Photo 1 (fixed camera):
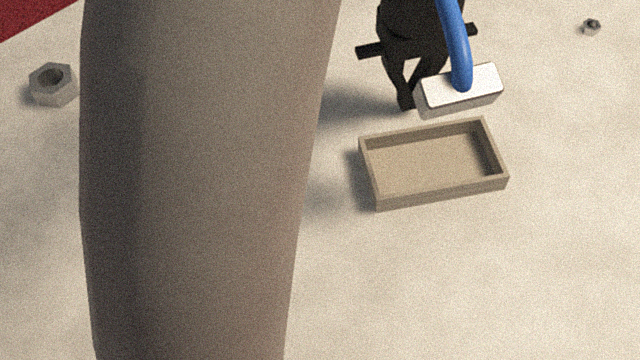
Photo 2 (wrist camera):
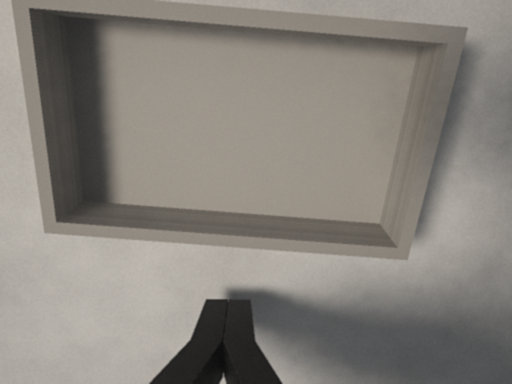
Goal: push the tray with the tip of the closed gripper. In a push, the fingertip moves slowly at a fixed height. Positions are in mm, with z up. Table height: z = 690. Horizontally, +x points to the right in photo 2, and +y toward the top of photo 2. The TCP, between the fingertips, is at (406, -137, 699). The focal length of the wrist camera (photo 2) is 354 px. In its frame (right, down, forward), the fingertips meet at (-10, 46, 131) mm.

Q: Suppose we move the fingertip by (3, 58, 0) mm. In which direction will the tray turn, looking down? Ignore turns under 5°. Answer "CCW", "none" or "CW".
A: none
